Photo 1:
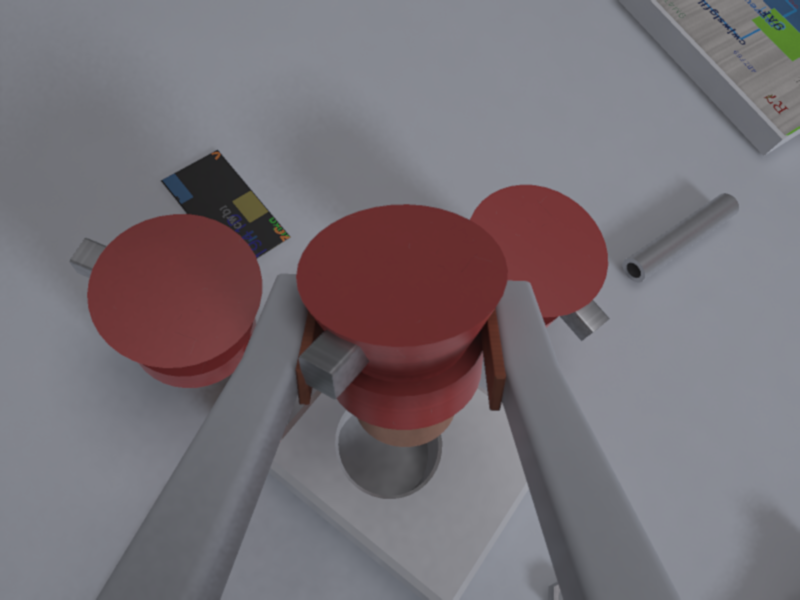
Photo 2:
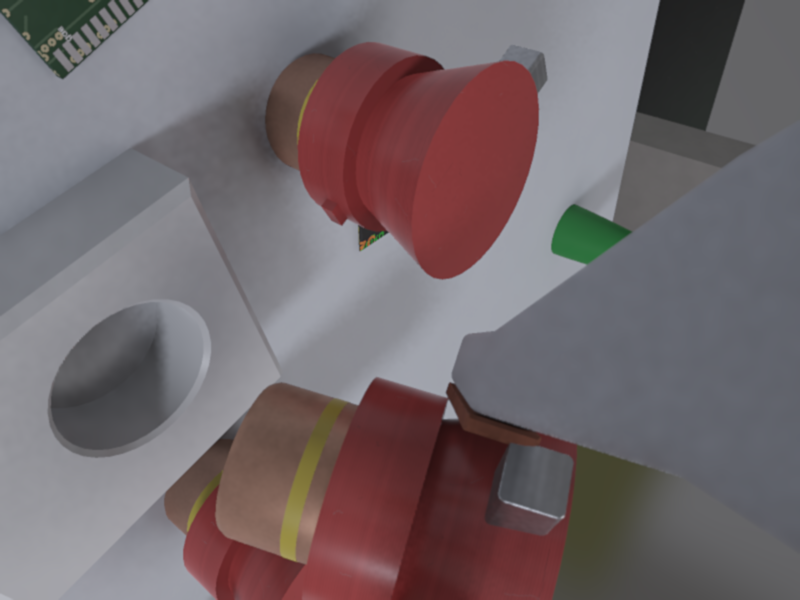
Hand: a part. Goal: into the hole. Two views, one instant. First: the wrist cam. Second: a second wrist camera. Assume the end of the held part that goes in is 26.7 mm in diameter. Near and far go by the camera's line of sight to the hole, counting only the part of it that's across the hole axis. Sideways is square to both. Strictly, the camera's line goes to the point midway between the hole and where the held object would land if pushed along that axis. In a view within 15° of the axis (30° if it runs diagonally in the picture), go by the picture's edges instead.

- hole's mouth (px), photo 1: x=389, y=442
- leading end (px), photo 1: x=405, y=405
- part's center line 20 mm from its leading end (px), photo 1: x=404, y=356
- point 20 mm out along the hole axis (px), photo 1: x=399, y=429
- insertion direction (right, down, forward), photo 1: [-0.16, 0.38, 0.91]
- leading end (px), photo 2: x=251, y=455
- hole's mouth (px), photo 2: x=137, y=379
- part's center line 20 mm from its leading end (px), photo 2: x=363, y=491
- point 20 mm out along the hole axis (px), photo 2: x=206, y=435
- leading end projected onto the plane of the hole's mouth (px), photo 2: x=159, y=382
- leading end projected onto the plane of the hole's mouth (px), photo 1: x=390, y=425
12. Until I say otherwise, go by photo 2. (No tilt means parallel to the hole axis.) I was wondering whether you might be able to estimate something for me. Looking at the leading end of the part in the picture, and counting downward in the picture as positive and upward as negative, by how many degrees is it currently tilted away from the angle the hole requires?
+19°
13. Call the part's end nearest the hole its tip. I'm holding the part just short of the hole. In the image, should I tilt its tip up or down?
Up
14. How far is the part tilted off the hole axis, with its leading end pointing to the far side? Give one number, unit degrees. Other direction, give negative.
-16
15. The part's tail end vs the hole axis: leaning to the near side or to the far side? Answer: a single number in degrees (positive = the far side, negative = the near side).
16
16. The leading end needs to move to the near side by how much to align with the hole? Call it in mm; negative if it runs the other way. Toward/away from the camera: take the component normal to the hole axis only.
4.7
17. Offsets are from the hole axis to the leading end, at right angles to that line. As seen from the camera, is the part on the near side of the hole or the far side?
far
